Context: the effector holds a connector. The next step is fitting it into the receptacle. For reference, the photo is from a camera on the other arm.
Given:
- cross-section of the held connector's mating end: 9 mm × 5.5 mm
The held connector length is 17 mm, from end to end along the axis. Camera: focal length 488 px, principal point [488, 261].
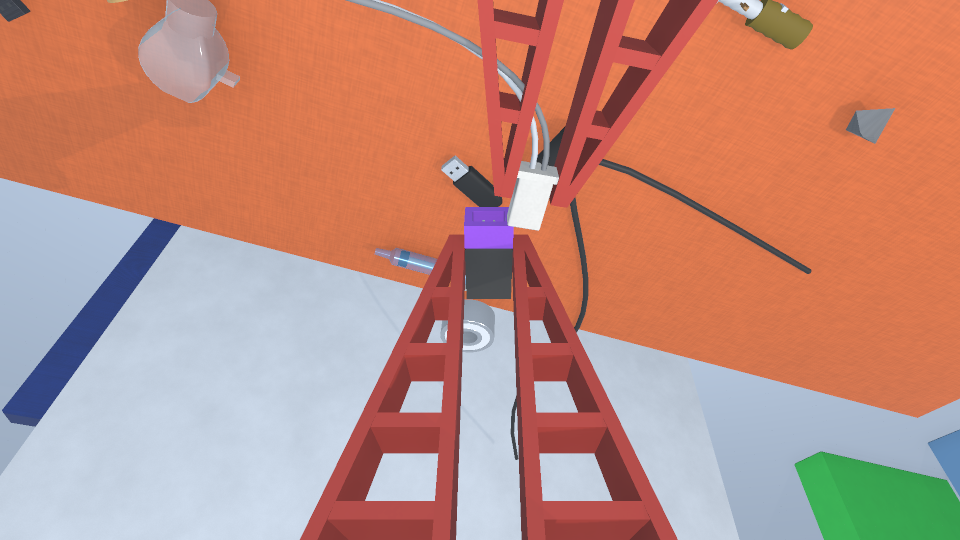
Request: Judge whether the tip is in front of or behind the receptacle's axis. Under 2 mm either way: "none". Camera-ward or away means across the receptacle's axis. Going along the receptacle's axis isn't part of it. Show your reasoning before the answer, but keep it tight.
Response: Tip at [522, 223], receptacle at [488, 216]
Gap along the axis ≈ 0.9 mm
Pushed straight in, it lands at [522, 226]
Its miss has a component of 9.4 px toward the viewer
Scale that way ≈ 1.91 px/mm
Offset = 9.4 / 1.91 = 4.9 mm
So: in front
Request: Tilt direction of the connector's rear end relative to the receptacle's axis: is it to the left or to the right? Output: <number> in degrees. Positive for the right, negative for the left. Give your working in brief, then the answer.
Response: Tip at [522, 223]
10 mm back along its center line: [531, 192]
If it were straight, that would be at [524, 191]
The difference has a component of 7.1 px to the right
At about 3.79 px/mm, that's 7.1 / 3.79 = 1.9 mm
Its rear end leans asin(1.9 / 10) = 11° that way, so its tip points to the left
So: 11
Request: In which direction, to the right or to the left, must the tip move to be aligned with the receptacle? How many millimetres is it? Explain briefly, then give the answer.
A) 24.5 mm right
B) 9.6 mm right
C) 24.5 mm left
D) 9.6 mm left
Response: Tip at [522, 223], receptacle at [488, 216]
Gap along the axis ≈ 0.9 mm
Pushed straight in, it lands at [522, 226]
Its miss has a component of 34.1 px to the right
Scale that way ≈ 3.55 px/mm
Offset = 34.1 / 3.55 = 9.6 mm
So: D
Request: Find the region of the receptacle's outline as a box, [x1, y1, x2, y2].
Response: [472, 210, 505, 221]
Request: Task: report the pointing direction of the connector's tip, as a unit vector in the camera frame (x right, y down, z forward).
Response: [-0.19, 0.78, 0.59]
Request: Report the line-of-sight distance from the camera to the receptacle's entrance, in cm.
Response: 14.0 cm
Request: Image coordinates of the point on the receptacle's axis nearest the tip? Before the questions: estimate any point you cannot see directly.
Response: [488, 213]
